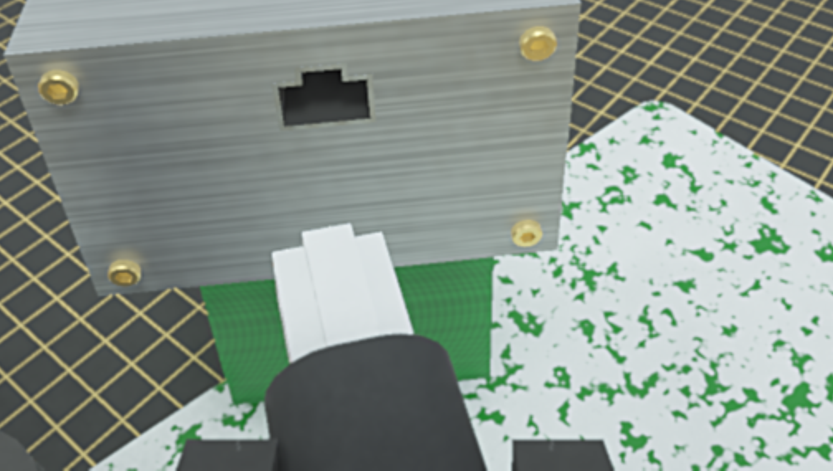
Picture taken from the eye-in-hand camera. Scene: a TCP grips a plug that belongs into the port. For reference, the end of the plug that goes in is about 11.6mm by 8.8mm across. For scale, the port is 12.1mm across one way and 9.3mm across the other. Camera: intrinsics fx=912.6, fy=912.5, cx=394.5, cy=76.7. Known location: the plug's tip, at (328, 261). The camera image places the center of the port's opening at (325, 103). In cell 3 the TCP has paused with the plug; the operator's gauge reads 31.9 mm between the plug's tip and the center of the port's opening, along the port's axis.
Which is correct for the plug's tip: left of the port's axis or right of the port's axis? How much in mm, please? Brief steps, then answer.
Tip at (328, 261), port at (325, 103)
Gap along the axis ≈ 31.9 mm
Pushed straight in, it lands at (321, 78)
Its miss has a component of 2.8 px left
Scale that way ≈ 7.38 px/mm
Offset = 2.8 / 7.38 = 0.4 mm
Answer: 0.4 mm left
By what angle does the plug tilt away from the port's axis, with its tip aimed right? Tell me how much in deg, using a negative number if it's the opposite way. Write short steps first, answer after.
Tip at (328, 261)
20 mm back along its center line: (369, 429)
If it were straight, that would be at (335, 433)
The difference has a component of 34.5 px right
At about 11.13 px/mm, that's 34.5 / 11.13 = 3.1 mm
Its tail end leans asin(3.1 / 20) = 9° that way, so its tip points left
Answer: -9
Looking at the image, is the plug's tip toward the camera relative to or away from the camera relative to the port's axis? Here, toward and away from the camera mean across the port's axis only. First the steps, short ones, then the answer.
Tip at (328, 261), port at (325, 103)
Gap along the axis ≈ 31.9 mm
Pushed straight in, it lands at (321, 78)
Its miss has a component of 24.7 px toward the camera
Scale that way ≈ 5.75 px/mm
Offset = 24.7 / 5.75 = 4.3 mm
Answer: Toward
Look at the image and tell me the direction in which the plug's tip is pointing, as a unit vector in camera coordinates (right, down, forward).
[-0.24, -0.61, 0.76]
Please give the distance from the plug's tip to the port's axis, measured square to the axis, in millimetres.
4.3
